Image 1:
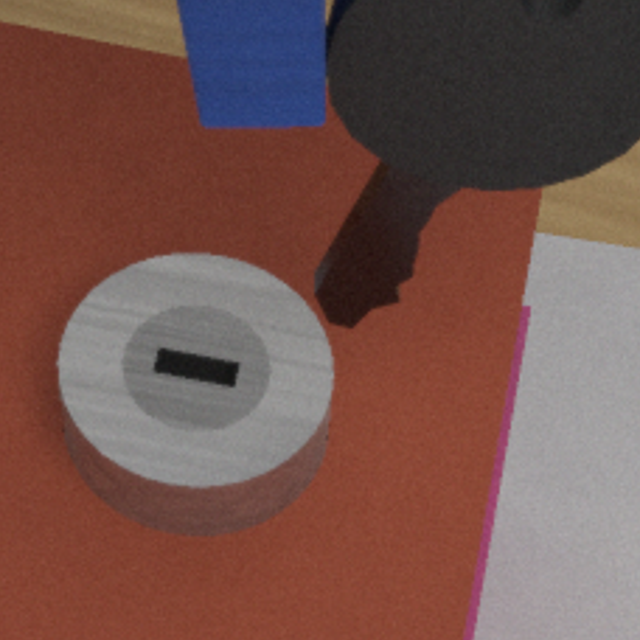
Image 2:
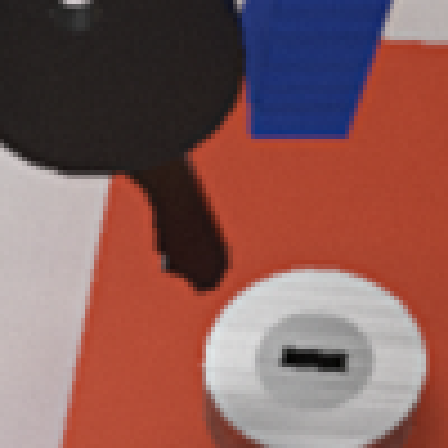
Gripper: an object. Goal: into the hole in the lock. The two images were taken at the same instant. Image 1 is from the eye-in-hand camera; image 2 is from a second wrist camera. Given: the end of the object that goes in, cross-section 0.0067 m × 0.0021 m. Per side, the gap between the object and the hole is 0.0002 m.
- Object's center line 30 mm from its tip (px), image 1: (495, 66)
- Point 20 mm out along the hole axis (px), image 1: (196, 210)
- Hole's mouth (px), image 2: (314, 360)
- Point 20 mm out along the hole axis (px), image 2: (330, 236)
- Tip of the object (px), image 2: (206, 283)
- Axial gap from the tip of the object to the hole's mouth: 11 mm

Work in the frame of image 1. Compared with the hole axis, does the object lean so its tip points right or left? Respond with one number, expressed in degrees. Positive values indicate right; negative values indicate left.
-17
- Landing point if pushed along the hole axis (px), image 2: (204, 349)

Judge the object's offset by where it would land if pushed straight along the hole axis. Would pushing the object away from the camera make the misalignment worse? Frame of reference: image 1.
No

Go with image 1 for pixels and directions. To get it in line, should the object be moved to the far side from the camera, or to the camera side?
To the far side from the camera, 2 mm.

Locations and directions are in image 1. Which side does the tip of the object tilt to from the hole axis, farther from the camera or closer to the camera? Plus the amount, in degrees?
Farther, 1 degree
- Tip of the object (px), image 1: (340, 314)
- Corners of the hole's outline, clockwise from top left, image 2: (282, 347), (348, 353), (346, 373), (279, 367)
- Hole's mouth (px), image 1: (196, 367)
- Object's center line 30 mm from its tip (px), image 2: (110, 73)

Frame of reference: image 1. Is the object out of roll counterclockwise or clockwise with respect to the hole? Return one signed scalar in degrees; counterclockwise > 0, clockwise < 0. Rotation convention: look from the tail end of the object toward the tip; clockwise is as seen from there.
10

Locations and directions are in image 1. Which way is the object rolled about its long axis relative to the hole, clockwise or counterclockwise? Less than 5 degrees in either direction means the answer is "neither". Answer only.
Counterclockwise
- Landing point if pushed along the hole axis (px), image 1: (332, 396)
